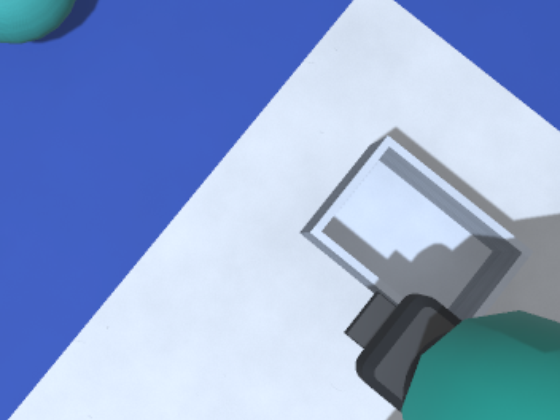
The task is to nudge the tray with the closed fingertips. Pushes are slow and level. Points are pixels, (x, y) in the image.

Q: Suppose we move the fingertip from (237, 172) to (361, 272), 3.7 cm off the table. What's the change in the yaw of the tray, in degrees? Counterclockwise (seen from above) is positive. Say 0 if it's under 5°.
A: 24
